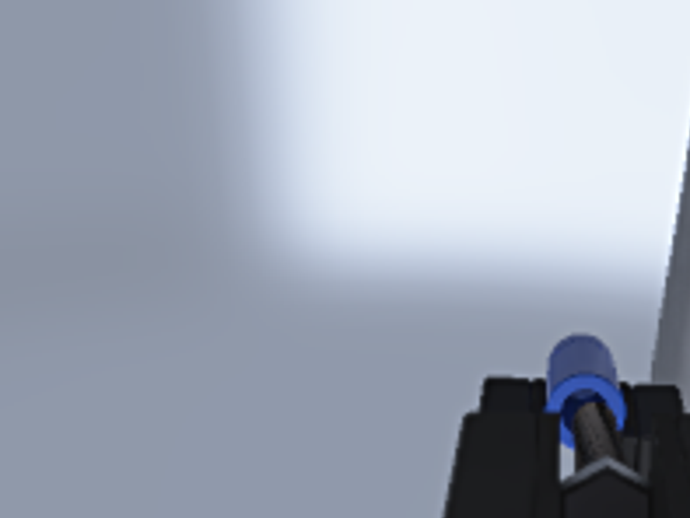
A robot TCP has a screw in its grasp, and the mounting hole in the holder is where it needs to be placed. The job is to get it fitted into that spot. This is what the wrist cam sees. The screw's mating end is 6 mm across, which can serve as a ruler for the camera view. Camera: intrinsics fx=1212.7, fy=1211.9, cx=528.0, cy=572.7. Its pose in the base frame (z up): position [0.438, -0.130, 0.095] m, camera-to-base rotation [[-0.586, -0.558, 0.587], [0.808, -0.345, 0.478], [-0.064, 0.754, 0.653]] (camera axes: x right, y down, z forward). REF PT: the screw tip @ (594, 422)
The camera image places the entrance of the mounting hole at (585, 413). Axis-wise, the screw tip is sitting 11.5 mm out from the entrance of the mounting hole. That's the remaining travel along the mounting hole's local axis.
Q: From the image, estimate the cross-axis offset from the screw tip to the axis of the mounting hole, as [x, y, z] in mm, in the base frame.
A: [0.2, -1.0, 1.2]

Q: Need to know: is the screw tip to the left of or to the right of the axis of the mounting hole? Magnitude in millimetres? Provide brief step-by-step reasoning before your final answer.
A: Tip at (594, 422), mounting hole at (585, 413)
Gap along the axis ≈ 11.5 mm
Pushed straight in, it lands at (592, 404)
Its miss has a component of 7.0 px to the right
Scale that way ≈ 7.0 px/mm
Offset = 7.0 / 7.0 = 1.0 mm
Answer: Right, 1.0 mm

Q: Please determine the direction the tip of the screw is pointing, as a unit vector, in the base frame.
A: [0.73, 0.59, 0.36]

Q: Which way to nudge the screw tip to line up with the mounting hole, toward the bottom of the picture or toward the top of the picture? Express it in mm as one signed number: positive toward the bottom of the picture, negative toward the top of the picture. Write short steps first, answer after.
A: Tip at (594, 422), mounting hole at (585, 413)
Gap along the axis ≈ 11.5 mm
Pushed straight in, it lands at (592, 404)
Its miss has a component of 8.3 px toward the top of the picture
Scale that way ≈ 6.89 px/mm
Offset = 8.3 / 6.89 = 1.2 mm
Answer: 1.2

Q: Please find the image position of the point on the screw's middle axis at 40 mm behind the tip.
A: (605, 508)

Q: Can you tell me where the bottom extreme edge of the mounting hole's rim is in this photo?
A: (584, 436)

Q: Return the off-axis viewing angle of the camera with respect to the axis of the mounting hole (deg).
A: 12°

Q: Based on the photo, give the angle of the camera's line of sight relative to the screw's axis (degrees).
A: 13°

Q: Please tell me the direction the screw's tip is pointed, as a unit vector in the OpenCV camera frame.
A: [0.02, -0.34, 0.94]

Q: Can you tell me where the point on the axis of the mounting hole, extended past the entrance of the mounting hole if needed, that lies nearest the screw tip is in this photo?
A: (586, 431)
